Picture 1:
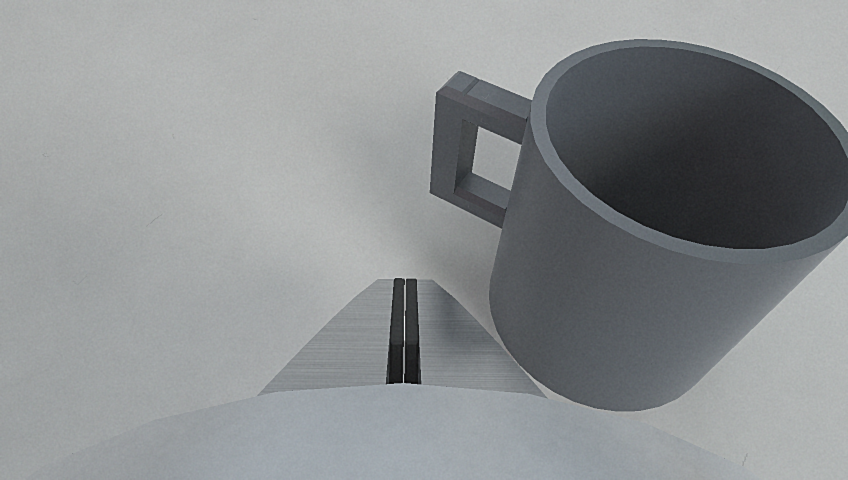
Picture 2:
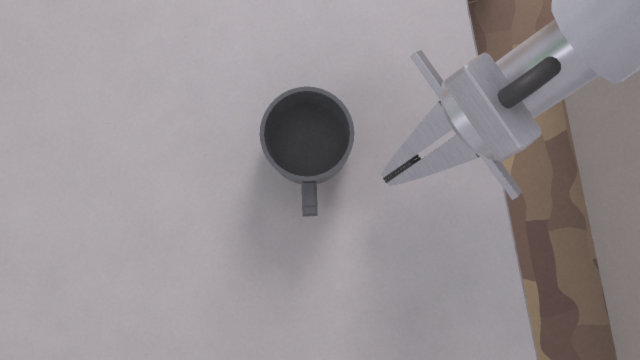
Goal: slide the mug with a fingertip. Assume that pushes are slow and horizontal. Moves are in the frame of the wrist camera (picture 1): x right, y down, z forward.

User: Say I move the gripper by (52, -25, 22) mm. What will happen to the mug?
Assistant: It slides along with almost no turn.

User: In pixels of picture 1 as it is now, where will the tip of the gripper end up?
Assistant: (607, 204)

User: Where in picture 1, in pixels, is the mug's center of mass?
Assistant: (610, 236)

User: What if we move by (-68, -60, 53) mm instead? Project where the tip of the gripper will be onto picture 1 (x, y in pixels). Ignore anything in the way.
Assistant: (195, 101)

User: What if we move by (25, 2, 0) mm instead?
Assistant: (515, 322)
